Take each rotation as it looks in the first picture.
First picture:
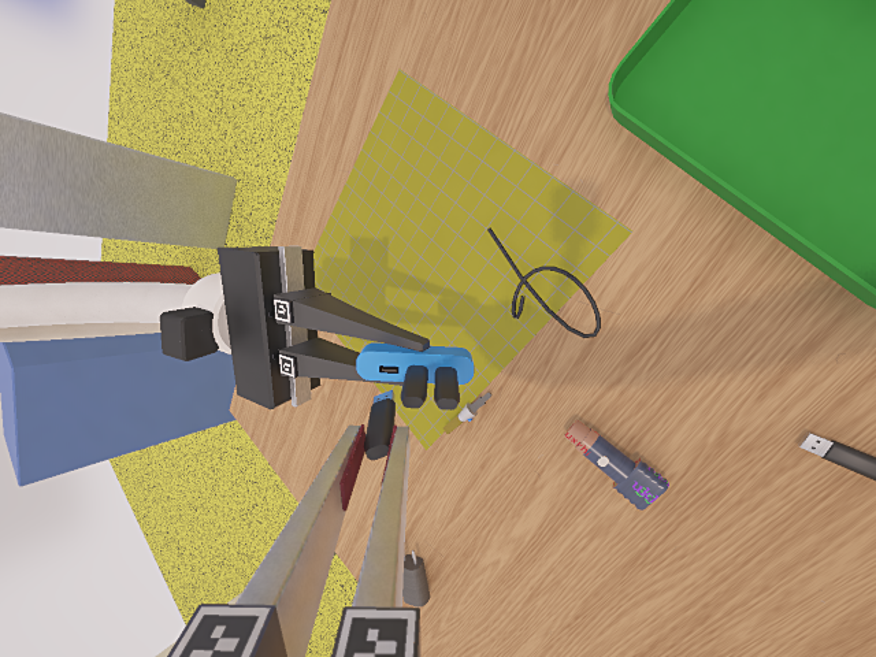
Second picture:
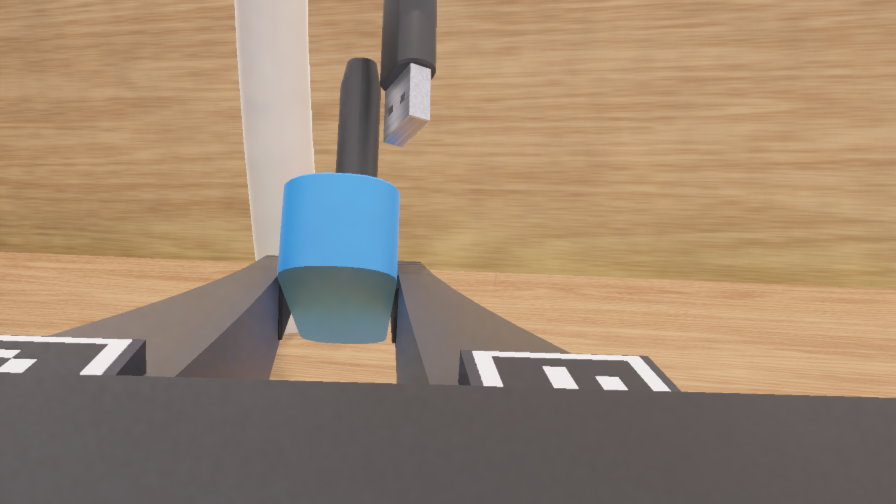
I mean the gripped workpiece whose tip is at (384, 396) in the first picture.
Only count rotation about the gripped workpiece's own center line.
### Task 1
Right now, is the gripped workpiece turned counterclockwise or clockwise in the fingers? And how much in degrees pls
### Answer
counterclockwise, 21°
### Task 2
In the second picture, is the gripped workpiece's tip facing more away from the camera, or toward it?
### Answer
toward
